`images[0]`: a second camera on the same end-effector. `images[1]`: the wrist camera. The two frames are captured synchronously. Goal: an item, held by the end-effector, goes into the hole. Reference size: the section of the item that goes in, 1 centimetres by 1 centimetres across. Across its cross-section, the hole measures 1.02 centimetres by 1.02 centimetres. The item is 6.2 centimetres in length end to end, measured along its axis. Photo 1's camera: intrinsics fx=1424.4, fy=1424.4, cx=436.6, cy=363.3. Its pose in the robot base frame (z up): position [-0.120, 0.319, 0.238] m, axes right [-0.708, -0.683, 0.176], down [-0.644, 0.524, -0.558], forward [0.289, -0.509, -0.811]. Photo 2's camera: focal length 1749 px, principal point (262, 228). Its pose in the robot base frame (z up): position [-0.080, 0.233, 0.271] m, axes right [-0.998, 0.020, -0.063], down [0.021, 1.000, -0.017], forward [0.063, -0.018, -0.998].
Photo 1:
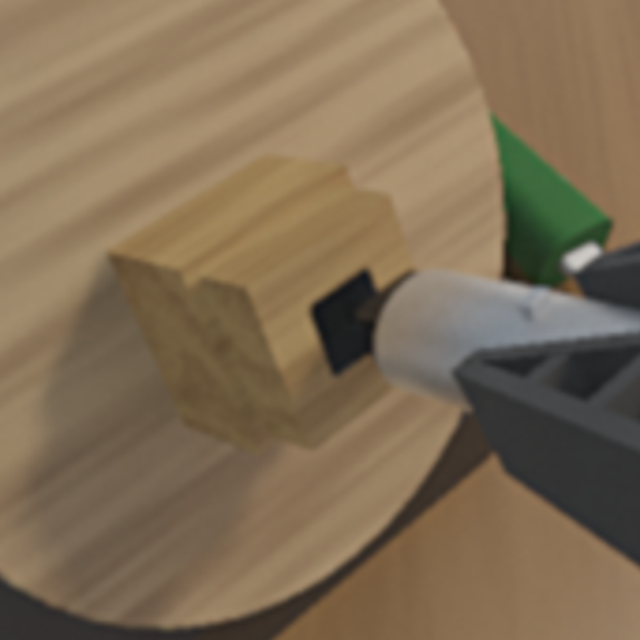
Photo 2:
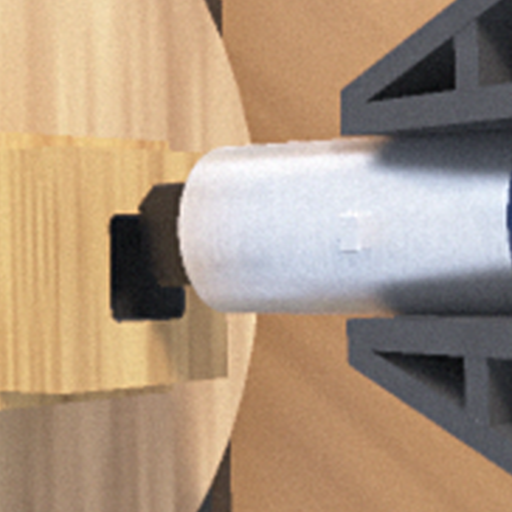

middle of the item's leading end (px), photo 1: (378, 318)
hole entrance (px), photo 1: (351, 322)
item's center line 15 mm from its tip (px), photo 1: (459, 339)
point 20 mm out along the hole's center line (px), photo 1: (461, 350)
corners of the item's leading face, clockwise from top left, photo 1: (351, 311), (387, 282), (404, 324), (370, 353)
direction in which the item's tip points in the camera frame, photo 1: [-0.67, -0.19, 0.72]
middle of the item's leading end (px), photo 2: (162, 232)
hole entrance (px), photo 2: (147, 267)
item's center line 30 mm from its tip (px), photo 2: (404, 225)
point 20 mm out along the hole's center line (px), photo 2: (302, 264)
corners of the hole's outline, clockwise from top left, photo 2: (110, 216), (181, 217), (183, 316), (112, 320)
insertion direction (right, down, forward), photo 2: [-0.76, 0.03, 0.65]
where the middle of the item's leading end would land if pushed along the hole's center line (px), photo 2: (156, 232)
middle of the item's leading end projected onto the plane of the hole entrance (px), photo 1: (374, 317)

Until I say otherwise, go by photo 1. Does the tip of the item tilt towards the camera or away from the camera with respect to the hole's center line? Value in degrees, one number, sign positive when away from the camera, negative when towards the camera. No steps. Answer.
0

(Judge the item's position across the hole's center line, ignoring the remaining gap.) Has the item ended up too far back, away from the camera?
Yes

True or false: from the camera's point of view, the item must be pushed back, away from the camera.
False

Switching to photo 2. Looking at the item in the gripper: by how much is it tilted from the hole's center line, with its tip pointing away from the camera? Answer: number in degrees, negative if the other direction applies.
0
